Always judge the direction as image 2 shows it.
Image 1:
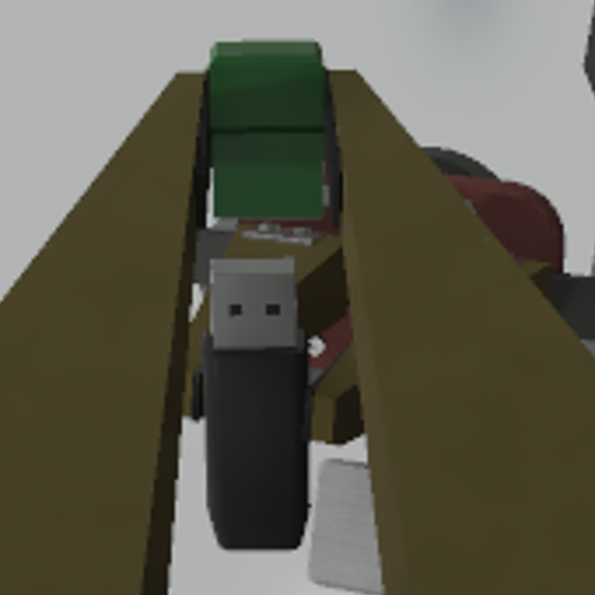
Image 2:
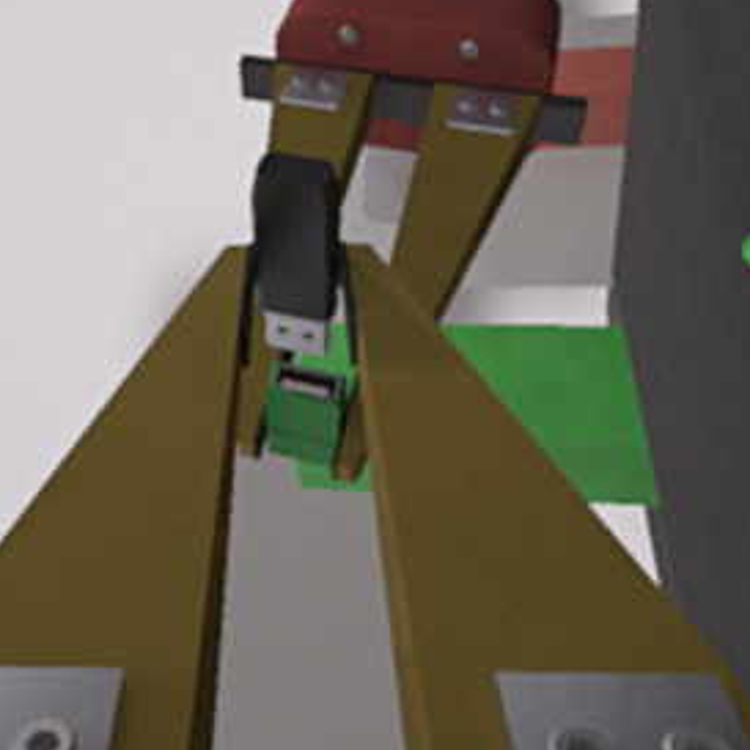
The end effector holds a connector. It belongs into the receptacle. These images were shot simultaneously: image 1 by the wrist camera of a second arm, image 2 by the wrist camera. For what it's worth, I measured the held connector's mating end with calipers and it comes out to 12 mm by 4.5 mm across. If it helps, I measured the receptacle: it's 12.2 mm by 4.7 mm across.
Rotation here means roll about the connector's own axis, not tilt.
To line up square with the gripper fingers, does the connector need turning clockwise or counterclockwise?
counterclockwise
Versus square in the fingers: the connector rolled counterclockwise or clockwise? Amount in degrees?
clockwise, 17°
